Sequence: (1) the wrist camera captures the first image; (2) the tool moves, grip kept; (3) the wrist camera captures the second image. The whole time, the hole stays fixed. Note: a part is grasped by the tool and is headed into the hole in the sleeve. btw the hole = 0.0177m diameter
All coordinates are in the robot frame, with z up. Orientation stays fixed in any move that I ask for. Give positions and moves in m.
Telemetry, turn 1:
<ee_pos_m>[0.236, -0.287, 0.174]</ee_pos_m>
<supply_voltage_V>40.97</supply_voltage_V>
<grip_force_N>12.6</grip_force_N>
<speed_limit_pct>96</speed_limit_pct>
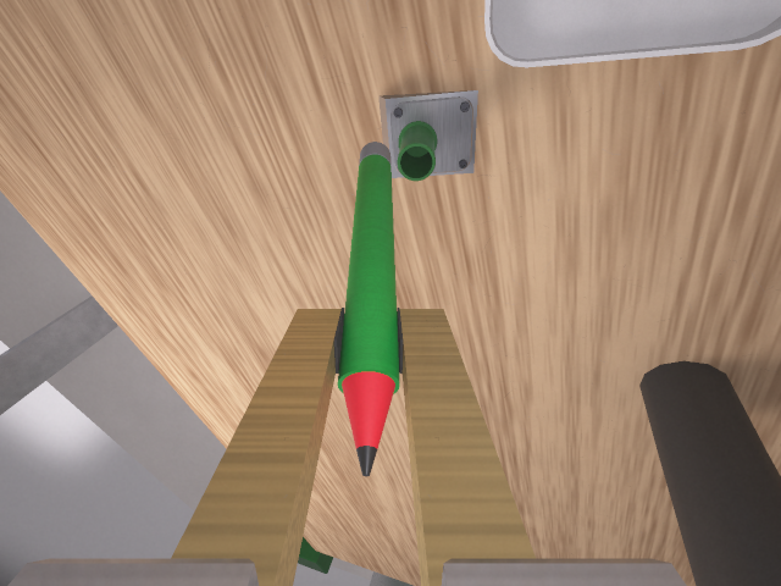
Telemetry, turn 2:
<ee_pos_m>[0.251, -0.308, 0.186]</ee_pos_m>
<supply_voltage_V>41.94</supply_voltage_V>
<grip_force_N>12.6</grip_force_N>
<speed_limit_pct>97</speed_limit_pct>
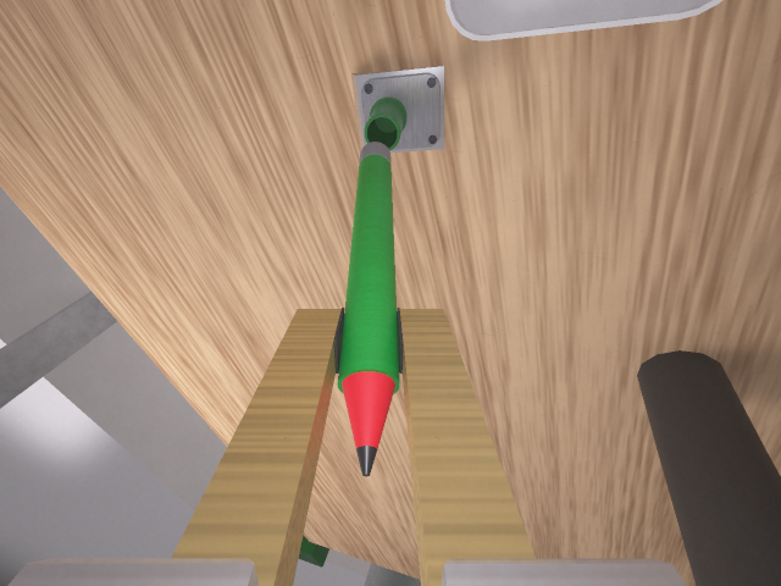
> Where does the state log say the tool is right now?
[0.251, -0.308, 0.186]
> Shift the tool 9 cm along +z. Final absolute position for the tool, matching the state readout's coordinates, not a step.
[0.251, -0.308, 0.276]
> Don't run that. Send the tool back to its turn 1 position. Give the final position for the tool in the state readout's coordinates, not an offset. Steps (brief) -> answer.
Now at [0.251, -0.308, 0.186]
Move by [-0.015, 0.021, -0.012]
x: 0.251 - 0.015 = 0.236
y: -0.308 + 0.021 = -0.287
z: 0.186 - 0.012 = 0.174
So: [0.236, -0.287, 0.174]
